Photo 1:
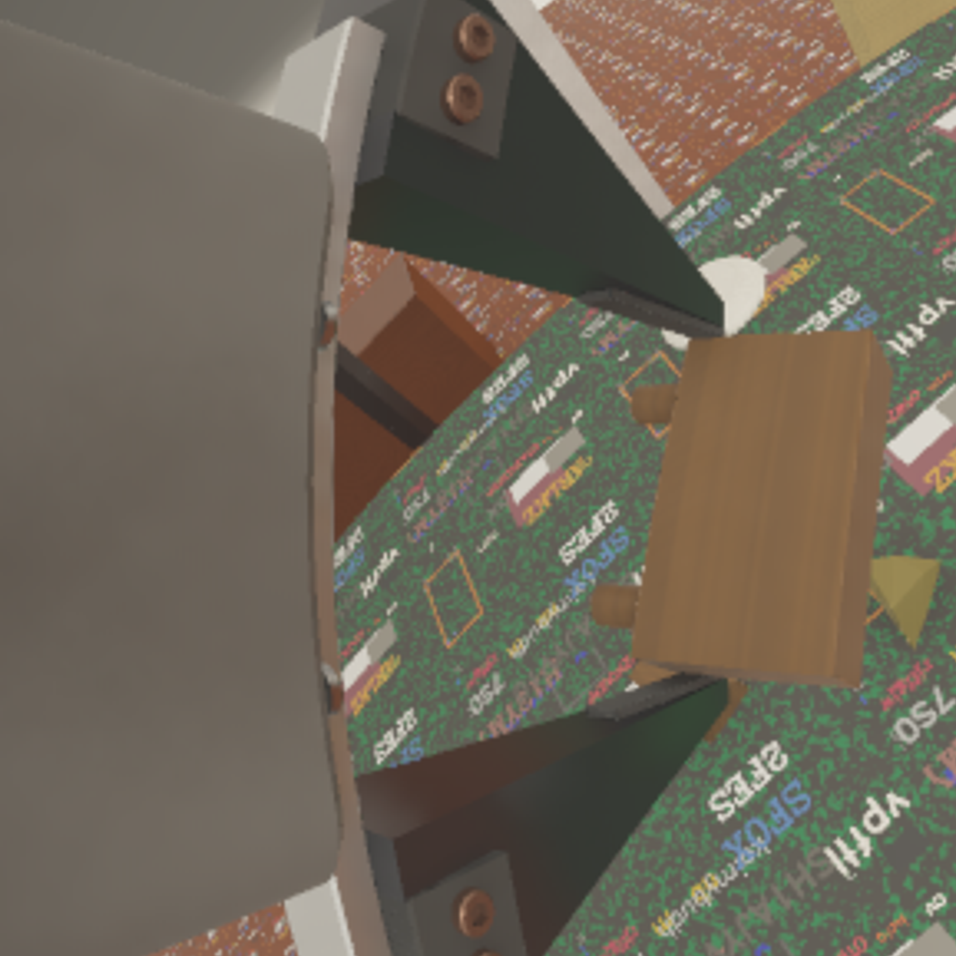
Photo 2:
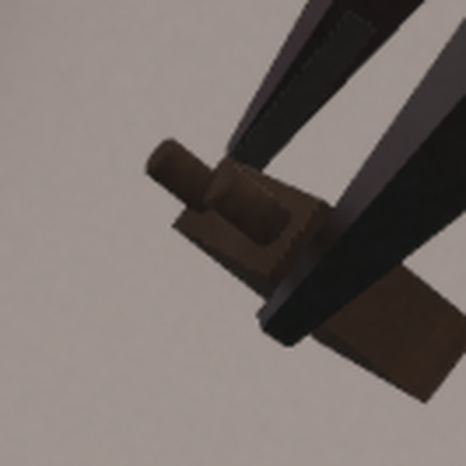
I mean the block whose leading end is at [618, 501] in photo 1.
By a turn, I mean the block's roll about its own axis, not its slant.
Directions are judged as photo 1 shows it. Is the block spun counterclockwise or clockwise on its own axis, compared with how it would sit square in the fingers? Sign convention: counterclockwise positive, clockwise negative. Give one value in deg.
-19
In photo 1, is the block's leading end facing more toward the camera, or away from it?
away
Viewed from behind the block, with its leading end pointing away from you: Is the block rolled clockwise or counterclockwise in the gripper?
clockwise
